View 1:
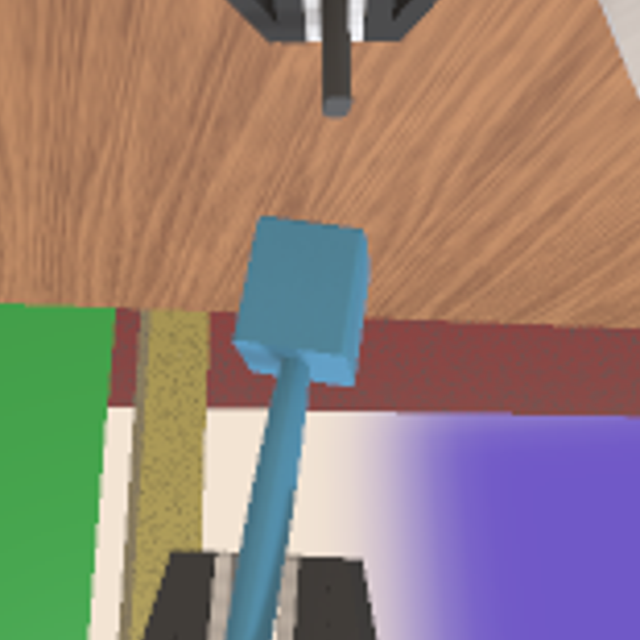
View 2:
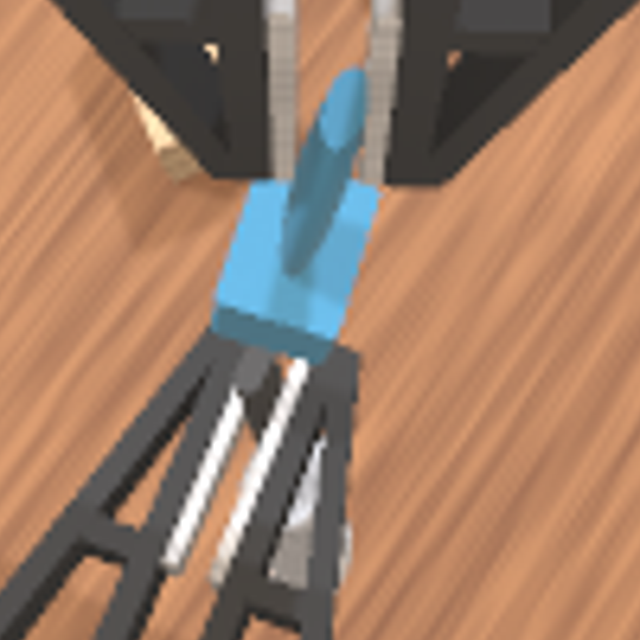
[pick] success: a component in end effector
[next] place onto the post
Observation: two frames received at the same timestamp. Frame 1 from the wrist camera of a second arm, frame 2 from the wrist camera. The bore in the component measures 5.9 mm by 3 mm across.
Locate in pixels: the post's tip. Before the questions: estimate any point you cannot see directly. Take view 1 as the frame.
(337, 107)
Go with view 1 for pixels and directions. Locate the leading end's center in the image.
(316, 243)
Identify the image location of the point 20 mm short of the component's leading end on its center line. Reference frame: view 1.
(280, 456)
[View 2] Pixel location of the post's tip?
(254, 365)
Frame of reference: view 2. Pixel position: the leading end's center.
(287, 279)
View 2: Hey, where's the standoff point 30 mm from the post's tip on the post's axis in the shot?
(220, 251)
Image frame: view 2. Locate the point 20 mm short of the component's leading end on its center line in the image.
(308, 217)
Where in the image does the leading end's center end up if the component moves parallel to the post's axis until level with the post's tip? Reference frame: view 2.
(296, 323)
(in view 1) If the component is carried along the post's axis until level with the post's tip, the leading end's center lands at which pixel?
(315, 126)
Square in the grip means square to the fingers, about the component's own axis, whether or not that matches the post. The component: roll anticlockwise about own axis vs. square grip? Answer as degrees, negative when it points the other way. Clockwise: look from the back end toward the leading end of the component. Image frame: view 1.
-15
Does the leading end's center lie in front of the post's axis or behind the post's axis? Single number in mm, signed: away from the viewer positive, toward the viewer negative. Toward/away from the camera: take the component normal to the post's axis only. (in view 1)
5
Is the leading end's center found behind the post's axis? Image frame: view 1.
Yes
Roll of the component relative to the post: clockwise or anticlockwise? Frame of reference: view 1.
Anticlockwise
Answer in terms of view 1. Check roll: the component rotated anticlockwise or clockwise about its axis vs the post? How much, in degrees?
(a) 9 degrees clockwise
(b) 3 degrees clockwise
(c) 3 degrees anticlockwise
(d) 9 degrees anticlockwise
d
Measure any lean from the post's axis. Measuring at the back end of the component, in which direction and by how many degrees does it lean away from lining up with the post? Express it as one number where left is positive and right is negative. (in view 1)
+10°
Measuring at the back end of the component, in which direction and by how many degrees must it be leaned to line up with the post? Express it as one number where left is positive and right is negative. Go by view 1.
-10°
